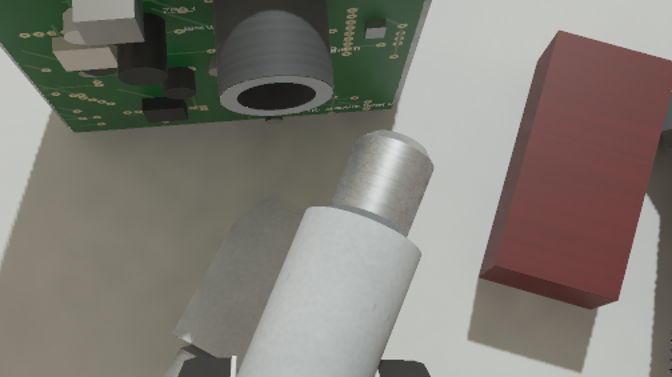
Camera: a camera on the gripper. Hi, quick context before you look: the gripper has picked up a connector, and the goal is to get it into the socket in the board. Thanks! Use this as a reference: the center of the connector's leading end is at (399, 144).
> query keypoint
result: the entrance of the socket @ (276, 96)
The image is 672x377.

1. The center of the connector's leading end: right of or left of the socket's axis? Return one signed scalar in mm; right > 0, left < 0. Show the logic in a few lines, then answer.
Leading end at (399, 144), socket at (276, 96)
Gap along the axis ≈ 10.8 mm
Pushed straight in, it lands at (392, 70)
Its miss has a component of 117.8 px right
Scale that way ≈ 6.89 px/mm
Offset = 117.8 / 6.89 = 17.1 mm
So: 17.1
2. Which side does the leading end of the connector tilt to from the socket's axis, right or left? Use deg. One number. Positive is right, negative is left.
26
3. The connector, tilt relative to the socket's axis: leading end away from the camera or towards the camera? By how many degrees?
away, 5°
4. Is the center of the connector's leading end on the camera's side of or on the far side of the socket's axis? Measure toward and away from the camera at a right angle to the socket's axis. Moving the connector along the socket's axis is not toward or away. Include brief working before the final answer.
Leading end at (399, 144), socket at (276, 96)
Gap along the axis ≈ 10.8 mm
Pushed straight in, it lands at (392, 70)
Its miss has a component of 14.6 px towards the camera
Scale that way ≈ 2.43 px/mm
Offset = 14.6 / 2.43 = 6.0 mm
So: camera's side
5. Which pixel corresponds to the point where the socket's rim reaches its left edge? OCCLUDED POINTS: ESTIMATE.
(237, 100)
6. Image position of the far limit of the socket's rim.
(279, 109)
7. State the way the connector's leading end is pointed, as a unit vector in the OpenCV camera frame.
[0.38, -0.91, 0.16]
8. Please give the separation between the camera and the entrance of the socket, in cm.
13.7 cm
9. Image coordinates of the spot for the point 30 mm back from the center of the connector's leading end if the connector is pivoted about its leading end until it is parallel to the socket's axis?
(418, 358)
